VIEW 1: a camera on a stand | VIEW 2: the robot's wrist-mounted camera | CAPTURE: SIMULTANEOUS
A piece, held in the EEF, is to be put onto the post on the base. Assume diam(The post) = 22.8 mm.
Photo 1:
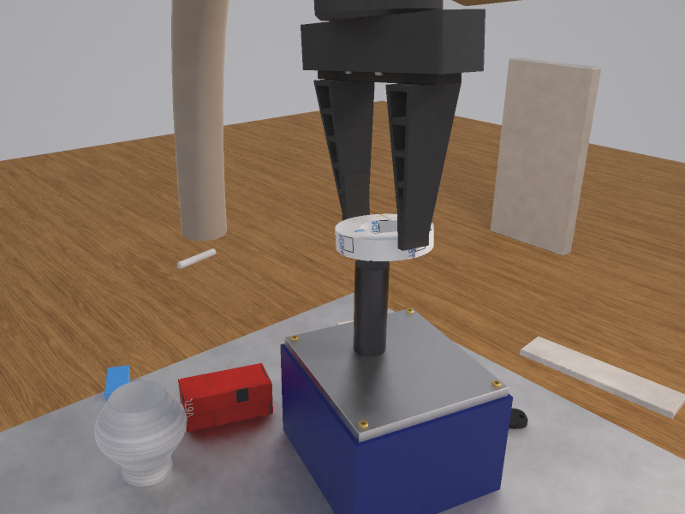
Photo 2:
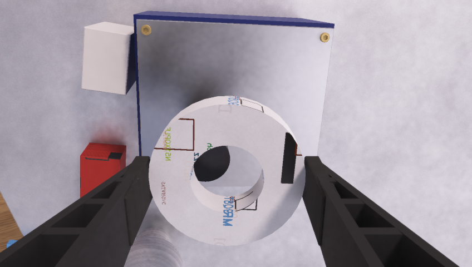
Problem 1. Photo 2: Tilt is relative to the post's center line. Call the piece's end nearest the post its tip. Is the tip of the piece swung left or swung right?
It's swung right.
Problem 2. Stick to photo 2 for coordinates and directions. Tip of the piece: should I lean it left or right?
Left.
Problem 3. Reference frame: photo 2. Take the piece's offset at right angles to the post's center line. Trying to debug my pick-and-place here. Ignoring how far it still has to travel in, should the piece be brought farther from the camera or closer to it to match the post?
Farther
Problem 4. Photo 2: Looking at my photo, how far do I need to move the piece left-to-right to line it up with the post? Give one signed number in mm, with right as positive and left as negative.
-9 mm
